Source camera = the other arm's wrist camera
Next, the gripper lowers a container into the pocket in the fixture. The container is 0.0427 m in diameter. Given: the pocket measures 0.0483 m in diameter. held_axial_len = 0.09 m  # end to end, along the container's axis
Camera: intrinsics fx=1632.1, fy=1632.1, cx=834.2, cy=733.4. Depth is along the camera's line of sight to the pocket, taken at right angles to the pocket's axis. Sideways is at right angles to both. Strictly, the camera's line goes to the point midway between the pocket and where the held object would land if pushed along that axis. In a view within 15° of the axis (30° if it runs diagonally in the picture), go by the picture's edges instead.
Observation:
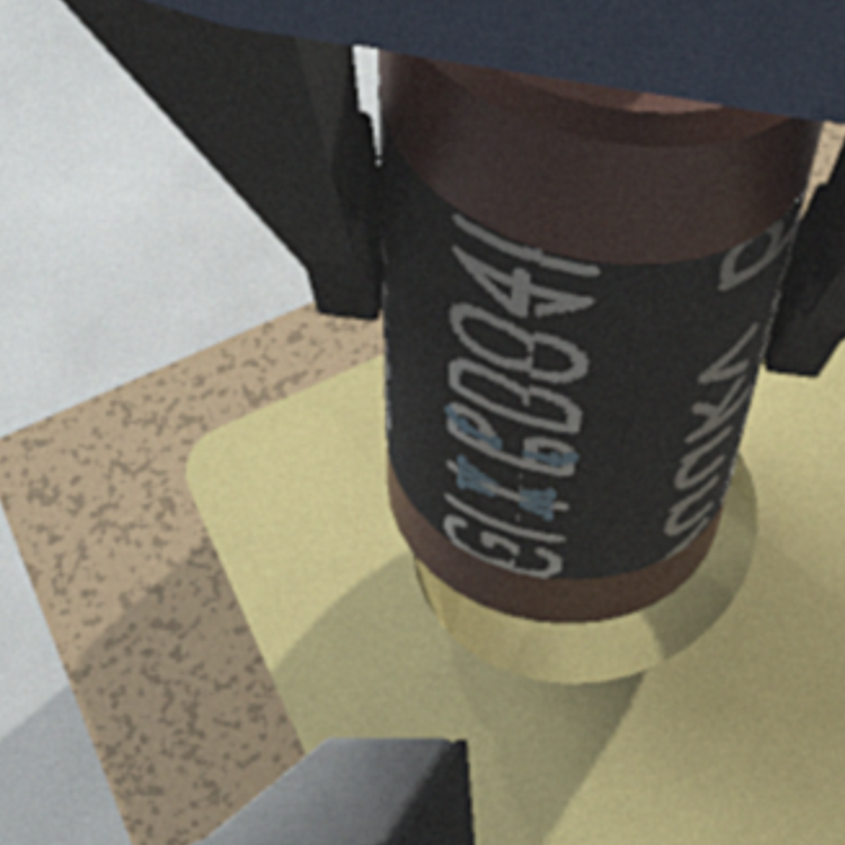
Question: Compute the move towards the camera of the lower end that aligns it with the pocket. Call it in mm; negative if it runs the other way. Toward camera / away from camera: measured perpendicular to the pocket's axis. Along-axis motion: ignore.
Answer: -3

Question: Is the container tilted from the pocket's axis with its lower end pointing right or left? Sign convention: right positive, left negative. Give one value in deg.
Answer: -16

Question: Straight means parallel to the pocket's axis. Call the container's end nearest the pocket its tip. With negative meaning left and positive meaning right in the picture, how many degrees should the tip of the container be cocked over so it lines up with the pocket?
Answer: 16°

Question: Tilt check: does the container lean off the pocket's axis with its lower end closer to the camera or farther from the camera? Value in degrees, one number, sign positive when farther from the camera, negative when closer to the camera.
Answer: -3

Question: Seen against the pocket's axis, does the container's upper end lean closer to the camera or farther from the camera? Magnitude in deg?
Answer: farther, 3°

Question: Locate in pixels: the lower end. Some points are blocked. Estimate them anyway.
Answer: (556, 495)

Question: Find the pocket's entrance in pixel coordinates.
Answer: (585, 524)

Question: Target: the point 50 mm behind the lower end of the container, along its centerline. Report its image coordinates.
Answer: (592, 201)

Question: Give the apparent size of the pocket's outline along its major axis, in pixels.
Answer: 348 px

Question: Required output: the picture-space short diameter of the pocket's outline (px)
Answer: 300 px

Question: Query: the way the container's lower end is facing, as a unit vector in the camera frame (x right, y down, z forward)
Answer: [-0.22, 0.49, 0.84]

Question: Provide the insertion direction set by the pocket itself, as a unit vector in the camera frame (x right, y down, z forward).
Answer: [0.03, 0.37, 0.93]

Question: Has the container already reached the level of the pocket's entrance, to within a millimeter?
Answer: no

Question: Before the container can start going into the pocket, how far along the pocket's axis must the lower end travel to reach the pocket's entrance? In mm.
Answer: 14 mm

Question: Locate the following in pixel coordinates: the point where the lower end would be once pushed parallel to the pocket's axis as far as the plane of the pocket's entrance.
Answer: (575, 546)

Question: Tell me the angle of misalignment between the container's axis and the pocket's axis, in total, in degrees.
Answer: 17°
